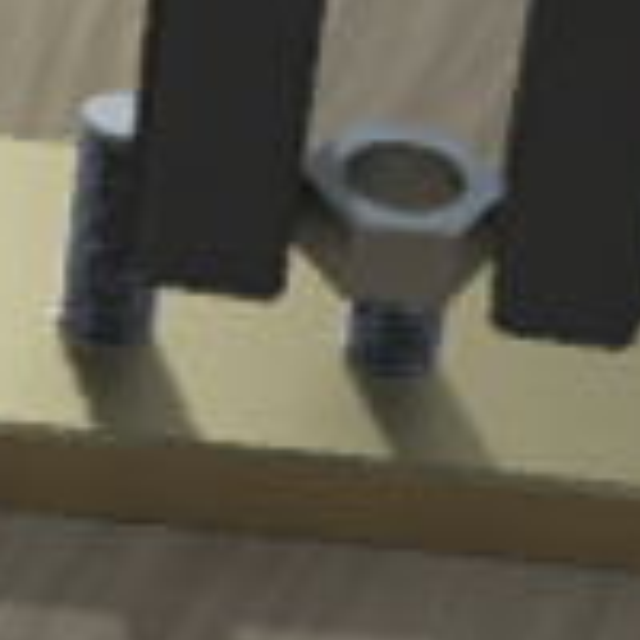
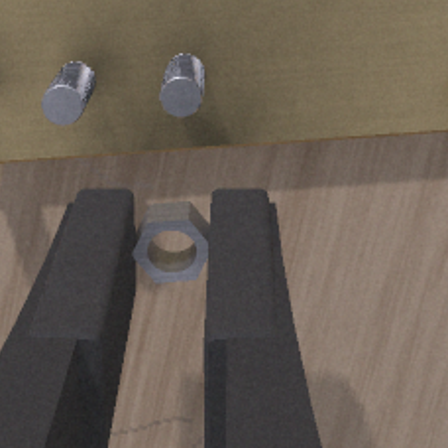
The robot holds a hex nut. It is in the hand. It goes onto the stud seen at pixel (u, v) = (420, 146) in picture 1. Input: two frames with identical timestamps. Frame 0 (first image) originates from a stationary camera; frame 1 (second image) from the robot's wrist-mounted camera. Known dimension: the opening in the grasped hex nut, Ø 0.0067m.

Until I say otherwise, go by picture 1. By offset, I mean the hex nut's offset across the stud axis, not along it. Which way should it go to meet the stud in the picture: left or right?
Right
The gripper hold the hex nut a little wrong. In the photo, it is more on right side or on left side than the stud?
Left side
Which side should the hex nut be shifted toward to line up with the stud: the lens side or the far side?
the far side
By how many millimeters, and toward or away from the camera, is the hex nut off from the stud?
18.7 mm toward the camera.
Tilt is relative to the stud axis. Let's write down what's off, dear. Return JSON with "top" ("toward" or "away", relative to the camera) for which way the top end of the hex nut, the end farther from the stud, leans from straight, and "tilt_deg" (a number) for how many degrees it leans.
{"top": "toward", "tilt_deg": 9}
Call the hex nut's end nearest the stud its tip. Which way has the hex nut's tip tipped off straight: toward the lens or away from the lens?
Away from the lens, by 9°.
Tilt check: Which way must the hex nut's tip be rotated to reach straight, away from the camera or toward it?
The tip must be rotated 9° toward the camera.
